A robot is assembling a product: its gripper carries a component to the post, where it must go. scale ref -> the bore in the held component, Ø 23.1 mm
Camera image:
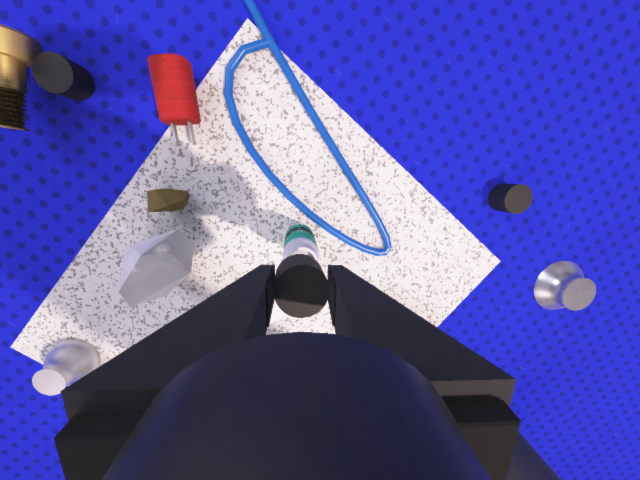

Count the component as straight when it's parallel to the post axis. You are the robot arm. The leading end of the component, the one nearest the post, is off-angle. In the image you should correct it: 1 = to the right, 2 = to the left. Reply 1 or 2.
1

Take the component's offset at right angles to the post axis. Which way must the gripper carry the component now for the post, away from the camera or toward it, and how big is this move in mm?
Away from the camera, 2.6 mm.

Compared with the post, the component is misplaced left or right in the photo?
Left
